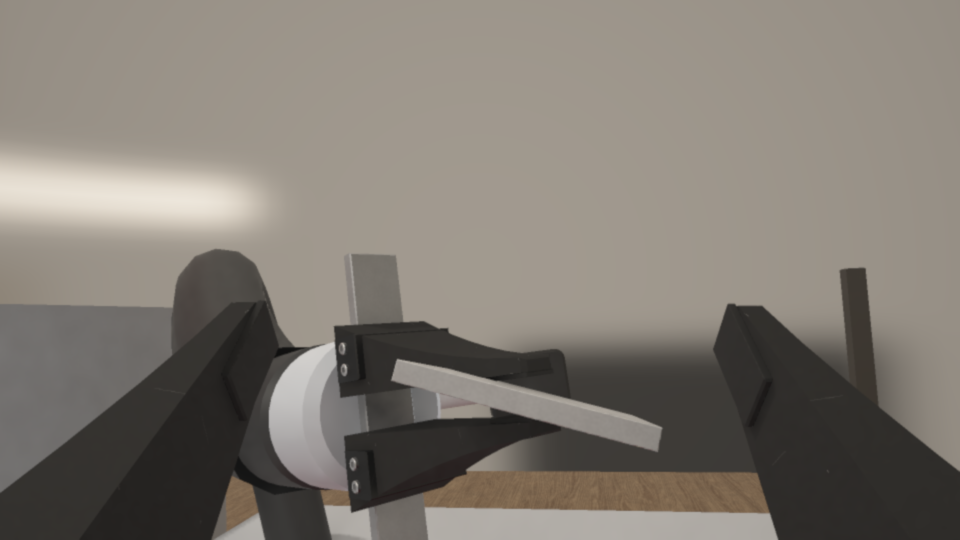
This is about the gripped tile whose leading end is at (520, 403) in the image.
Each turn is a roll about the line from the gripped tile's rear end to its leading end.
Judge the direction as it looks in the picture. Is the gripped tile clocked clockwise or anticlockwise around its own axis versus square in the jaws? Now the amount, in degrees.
22 degrees clockwise
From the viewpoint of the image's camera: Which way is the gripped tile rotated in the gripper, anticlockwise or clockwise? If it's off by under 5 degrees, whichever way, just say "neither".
Clockwise
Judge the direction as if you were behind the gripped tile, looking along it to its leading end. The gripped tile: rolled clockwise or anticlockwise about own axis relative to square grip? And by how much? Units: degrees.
22 degrees anticlockwise
